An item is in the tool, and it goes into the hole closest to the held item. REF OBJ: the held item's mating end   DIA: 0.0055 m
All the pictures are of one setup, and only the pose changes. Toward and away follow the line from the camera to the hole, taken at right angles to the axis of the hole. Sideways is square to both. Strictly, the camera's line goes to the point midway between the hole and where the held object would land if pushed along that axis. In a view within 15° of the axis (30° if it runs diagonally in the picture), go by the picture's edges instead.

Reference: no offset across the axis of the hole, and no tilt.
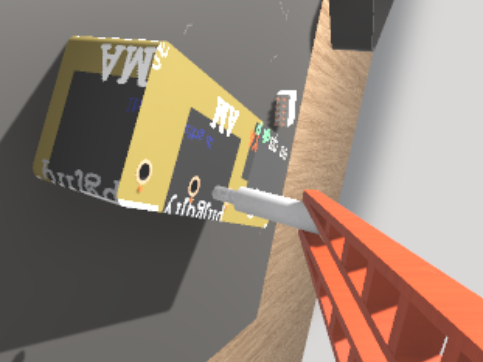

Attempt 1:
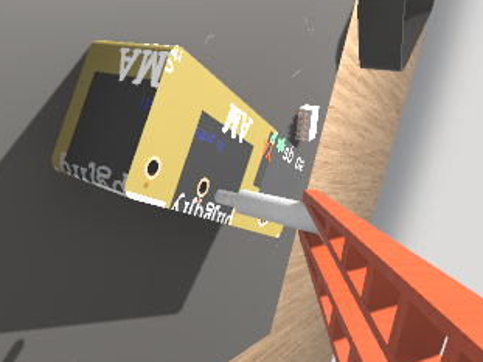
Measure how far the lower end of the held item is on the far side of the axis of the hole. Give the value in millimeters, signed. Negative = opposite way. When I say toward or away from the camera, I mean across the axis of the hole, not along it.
-3.5

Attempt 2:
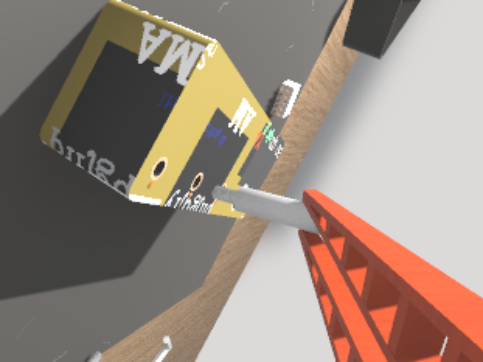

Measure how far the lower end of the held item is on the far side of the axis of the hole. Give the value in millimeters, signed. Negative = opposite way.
1.3

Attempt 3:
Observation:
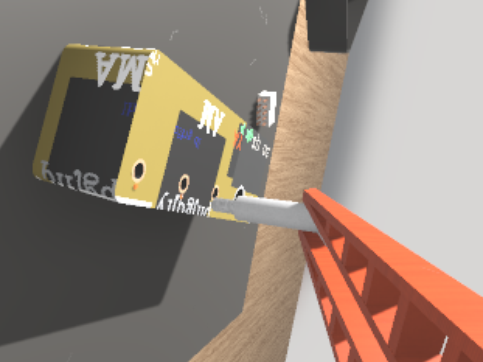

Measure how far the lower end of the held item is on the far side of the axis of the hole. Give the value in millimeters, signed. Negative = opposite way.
-7.1

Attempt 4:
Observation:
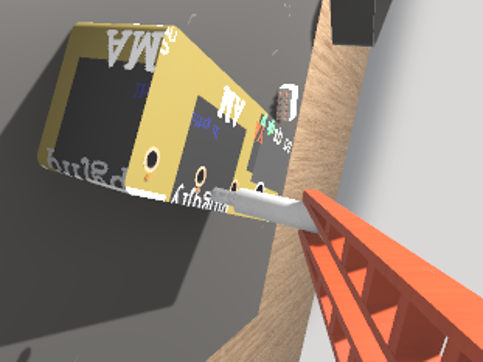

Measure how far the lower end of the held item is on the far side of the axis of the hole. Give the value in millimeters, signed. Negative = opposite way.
-0.1

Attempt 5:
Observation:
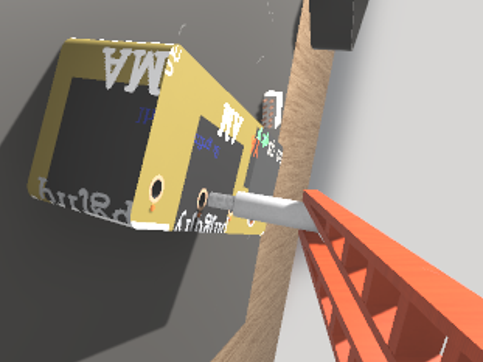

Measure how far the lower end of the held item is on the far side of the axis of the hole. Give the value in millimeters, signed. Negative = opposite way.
1.6

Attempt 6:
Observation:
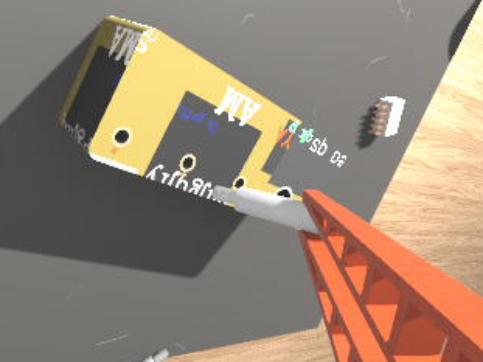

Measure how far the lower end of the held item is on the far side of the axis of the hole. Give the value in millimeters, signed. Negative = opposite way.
-2.8

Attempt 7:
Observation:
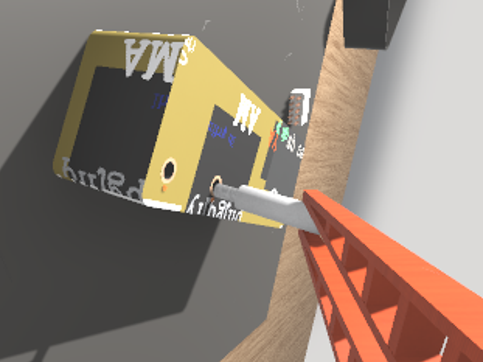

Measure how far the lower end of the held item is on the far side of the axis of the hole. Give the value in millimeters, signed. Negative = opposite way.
0.3
